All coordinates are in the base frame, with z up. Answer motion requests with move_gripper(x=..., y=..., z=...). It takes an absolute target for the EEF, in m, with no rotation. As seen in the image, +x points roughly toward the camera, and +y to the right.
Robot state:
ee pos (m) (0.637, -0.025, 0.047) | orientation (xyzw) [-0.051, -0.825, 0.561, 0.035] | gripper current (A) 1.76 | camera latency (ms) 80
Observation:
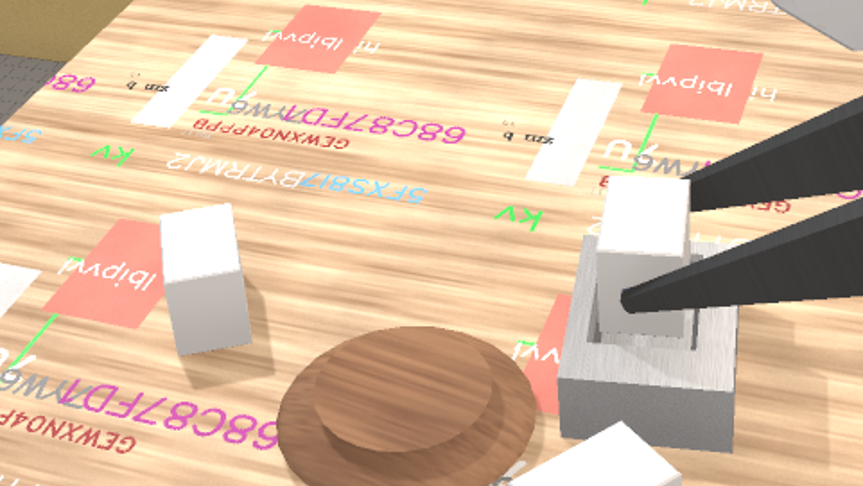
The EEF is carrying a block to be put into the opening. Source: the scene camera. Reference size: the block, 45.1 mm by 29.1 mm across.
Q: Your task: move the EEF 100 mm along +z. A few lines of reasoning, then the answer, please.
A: Now at (0.637, -0.025, 0.047)
Move by (0.000, 0.000, 0.100)
x: 0.637 + 0.000 = 0.637
y: -0.025 + 0.000 = -0.025
z: 0.047 + 0.100 = 0.147
Answer: move_gripper(x=0.637, y=-0.025, z=0.147)
